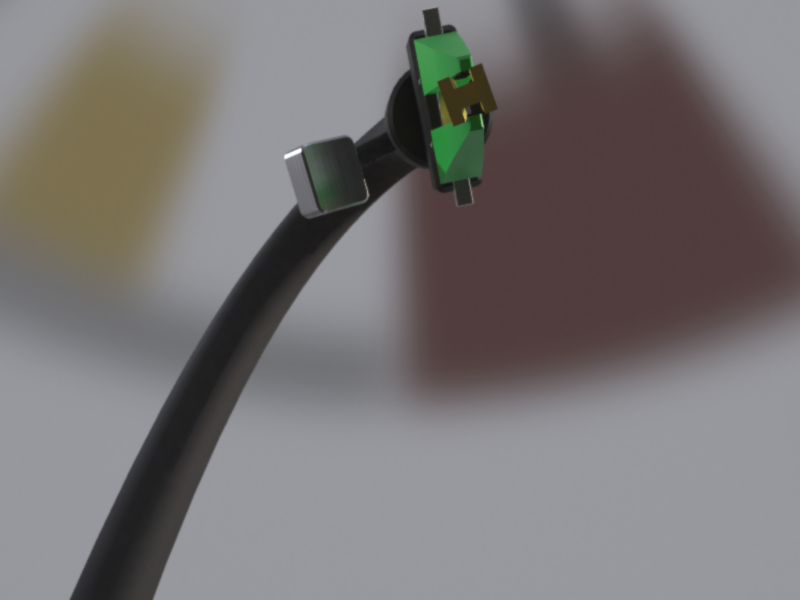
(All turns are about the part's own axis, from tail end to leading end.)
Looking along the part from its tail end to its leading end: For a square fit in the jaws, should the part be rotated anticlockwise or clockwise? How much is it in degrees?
Anticlockwise, 10°
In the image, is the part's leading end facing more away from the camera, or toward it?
Toward
